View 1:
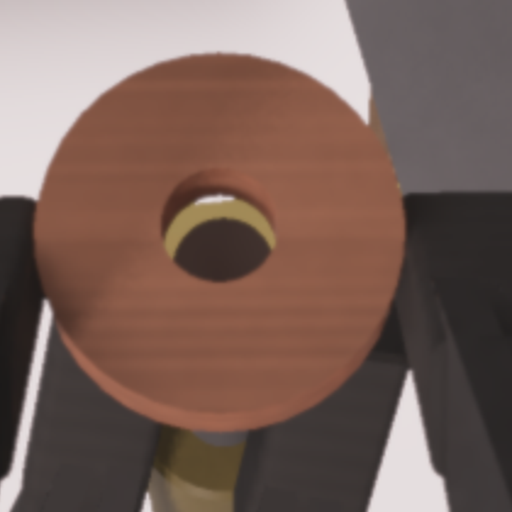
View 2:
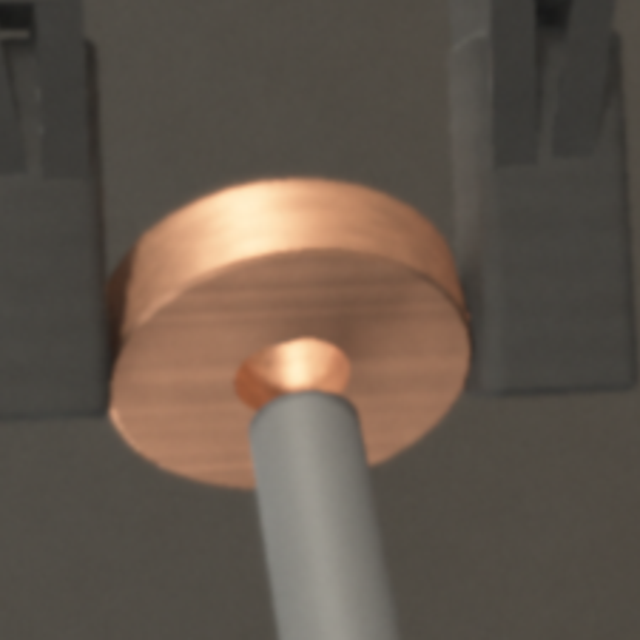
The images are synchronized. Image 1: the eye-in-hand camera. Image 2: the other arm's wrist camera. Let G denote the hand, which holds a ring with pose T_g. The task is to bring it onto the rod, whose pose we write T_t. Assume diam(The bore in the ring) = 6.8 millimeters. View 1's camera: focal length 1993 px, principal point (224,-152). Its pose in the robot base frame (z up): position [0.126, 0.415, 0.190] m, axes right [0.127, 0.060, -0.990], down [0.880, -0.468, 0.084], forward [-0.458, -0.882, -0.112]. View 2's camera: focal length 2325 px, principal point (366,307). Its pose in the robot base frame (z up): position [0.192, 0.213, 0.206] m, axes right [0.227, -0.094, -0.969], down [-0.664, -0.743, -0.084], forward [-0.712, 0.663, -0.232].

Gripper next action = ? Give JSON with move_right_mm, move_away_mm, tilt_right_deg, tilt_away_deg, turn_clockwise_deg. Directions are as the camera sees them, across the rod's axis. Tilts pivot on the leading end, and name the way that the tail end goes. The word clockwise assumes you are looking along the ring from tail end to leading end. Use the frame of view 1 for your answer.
{"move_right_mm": 0.2, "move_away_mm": 0.0, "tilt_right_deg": 0, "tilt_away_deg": 0, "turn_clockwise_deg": 0}
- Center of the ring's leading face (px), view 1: (220,251)
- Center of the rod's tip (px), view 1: (223,267)
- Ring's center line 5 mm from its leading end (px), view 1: (219,226)
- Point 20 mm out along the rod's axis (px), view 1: (223,162)
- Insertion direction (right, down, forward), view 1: [0.00, 0.46, 0.89]
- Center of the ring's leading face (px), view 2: (292,378)
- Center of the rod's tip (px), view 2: (304,425)
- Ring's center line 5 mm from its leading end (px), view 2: (280,313)
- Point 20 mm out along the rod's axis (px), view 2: (260,174)
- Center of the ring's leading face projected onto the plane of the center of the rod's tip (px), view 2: (300,425)
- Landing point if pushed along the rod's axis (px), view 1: (220,267)
